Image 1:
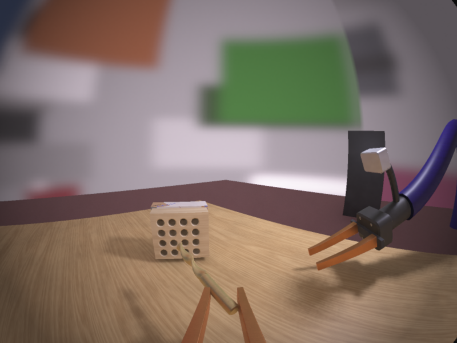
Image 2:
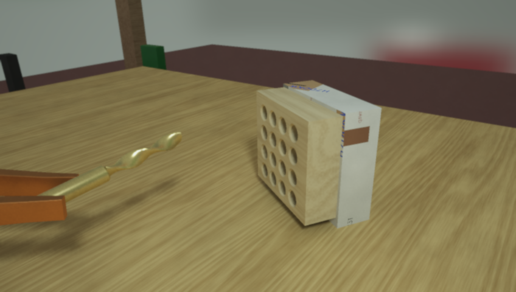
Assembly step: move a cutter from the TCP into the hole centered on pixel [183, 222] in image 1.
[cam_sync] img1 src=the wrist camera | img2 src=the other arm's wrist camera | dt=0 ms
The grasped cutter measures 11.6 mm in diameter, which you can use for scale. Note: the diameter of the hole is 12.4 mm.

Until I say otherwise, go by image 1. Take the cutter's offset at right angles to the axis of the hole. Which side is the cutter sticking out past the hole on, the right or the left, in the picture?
left

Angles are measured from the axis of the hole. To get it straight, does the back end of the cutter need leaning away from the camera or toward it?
Toward the camera

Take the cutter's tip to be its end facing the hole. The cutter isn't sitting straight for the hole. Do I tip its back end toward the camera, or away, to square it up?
Toward

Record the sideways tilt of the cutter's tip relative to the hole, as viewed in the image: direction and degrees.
Left, 22°

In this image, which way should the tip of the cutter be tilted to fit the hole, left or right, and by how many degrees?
Right, 22 degrees

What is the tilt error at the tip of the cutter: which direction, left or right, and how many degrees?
Left, 22°
